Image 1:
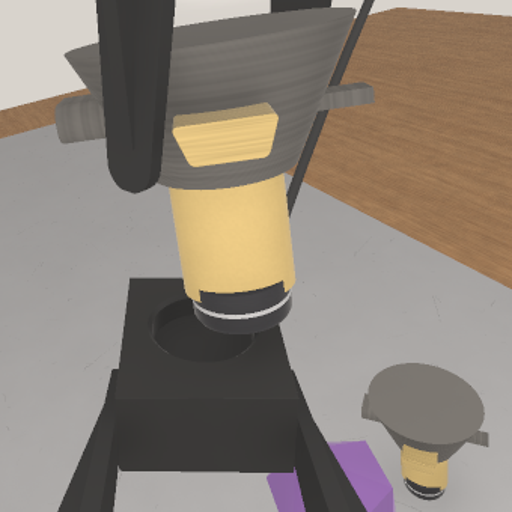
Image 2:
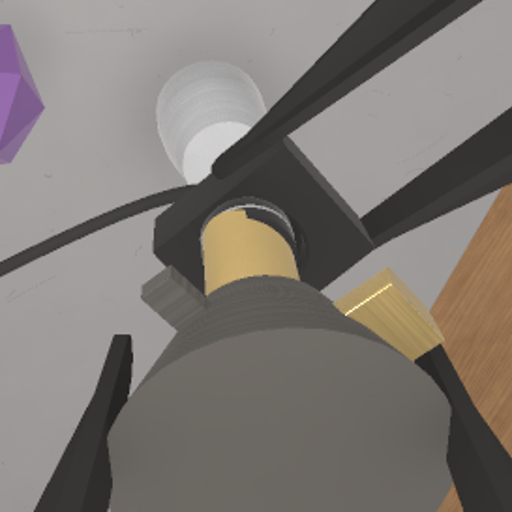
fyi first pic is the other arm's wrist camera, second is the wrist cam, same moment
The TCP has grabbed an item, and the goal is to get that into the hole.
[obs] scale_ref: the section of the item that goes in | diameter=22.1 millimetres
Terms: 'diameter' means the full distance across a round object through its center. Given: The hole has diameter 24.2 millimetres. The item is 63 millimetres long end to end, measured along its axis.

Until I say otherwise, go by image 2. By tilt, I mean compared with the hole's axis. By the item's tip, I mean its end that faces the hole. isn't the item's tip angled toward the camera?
yes
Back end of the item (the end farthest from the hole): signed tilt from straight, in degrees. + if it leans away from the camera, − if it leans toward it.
9°
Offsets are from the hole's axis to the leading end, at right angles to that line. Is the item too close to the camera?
Yes.
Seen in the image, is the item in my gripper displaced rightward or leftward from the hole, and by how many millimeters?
Leftward, 1.9 mm
